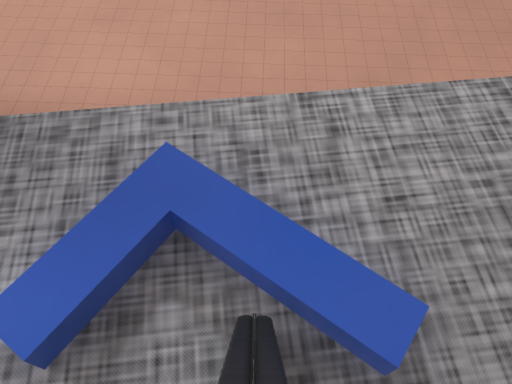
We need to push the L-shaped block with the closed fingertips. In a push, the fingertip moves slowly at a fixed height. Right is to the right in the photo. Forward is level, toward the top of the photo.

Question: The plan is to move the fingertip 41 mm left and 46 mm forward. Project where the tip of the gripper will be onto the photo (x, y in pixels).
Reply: [153, 210]

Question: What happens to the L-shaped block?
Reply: It slides along with almost no turn.
